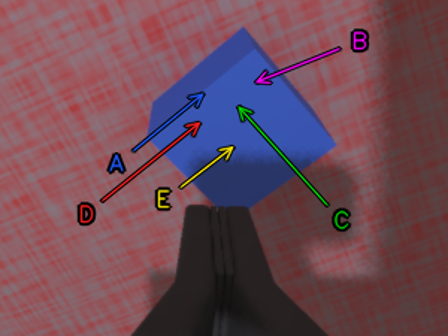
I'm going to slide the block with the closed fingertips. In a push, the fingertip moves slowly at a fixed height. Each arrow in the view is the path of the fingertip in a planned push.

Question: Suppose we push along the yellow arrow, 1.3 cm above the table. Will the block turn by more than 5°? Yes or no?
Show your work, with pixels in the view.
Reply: The push goes from (180, 187) to (232, 147).
In the view, it goes mostly right.
The center of mass is at (237, 122). Projected to the push's height, it's at (235, 115).
The push's line passes below the center of mass.
Pushing right, below the center of mass, turns it counterclockwise.
Answer: Yes
